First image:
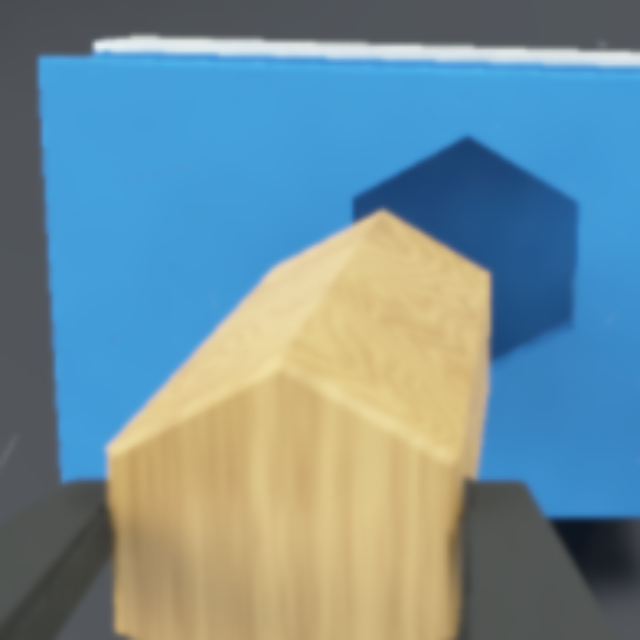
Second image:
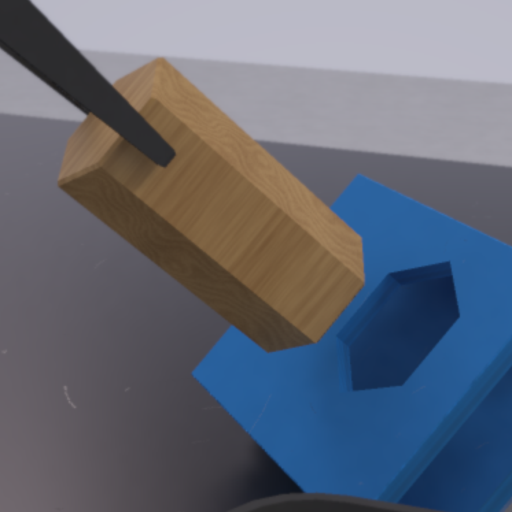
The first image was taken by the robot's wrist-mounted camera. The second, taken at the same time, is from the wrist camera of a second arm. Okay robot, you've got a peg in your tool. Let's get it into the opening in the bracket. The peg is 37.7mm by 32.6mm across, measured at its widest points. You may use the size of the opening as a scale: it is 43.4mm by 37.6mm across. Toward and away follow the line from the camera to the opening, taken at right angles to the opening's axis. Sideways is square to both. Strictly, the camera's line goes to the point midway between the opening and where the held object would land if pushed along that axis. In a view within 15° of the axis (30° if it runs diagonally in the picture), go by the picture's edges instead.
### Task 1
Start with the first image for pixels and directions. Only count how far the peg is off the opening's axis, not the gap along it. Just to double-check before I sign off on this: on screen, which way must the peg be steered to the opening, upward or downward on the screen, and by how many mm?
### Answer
Upward, 6.4 mm

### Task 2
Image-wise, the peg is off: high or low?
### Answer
Low

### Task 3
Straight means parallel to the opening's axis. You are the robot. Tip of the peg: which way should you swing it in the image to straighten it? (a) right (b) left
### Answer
b

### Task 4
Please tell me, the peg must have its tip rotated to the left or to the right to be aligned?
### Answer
To the left.
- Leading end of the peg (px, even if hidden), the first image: (383, 328)
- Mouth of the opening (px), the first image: (465, 263)
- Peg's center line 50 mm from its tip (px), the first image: (322, 463)
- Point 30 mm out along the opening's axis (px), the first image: (462, 312)
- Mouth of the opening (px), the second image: (394, 326)
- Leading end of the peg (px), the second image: (317, 297)
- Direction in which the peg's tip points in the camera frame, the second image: [0.67, 0.54, 0.51]
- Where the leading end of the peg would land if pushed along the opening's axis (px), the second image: (356, 332)
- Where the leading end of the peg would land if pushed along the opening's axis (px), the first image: (391, 302)

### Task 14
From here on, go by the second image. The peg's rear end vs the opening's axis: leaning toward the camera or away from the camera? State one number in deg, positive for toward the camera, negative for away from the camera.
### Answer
-3

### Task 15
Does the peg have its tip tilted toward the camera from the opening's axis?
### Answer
Yes
